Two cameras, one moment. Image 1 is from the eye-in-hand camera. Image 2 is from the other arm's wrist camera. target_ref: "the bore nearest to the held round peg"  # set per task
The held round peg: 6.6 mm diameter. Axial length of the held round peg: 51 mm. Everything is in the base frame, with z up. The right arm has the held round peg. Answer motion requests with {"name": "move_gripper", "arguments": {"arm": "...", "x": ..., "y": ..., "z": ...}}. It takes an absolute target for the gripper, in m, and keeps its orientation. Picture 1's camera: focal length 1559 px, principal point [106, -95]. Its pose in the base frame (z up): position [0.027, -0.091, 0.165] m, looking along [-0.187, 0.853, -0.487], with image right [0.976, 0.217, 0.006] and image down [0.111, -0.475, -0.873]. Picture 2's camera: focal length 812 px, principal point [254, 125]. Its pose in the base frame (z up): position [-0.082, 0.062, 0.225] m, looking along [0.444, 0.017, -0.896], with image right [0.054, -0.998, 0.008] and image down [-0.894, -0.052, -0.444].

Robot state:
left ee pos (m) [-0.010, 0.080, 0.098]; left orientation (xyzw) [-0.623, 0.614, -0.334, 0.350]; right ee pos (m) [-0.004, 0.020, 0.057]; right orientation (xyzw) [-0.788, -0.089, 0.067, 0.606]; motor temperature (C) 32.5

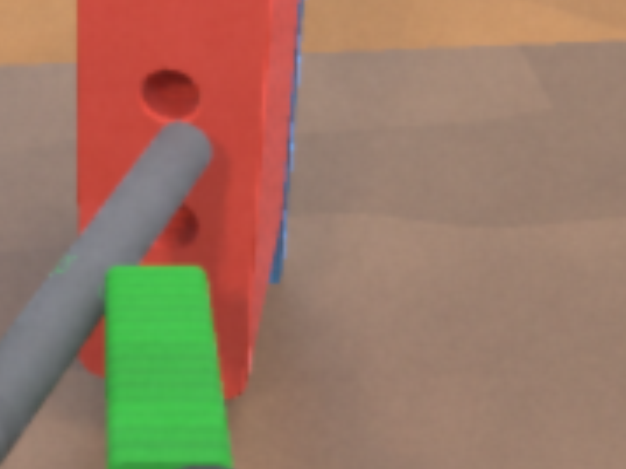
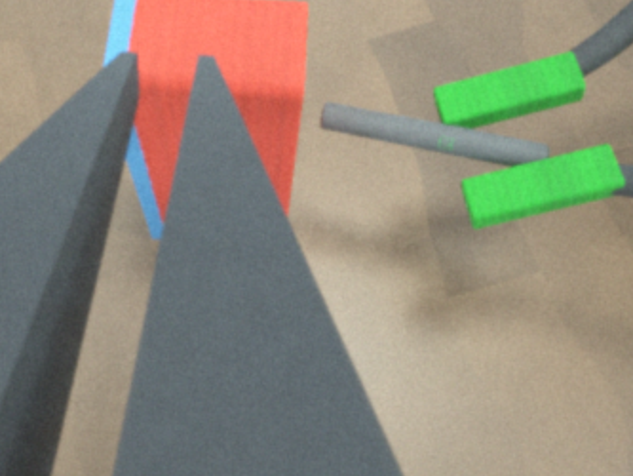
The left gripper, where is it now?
[-0.010, 0.080, 0.098]
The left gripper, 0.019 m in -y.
{"name": "move_gripper", "arguments": {"arm": "left", "x": -0.010, "y": 0.061, "z": 0.098}}
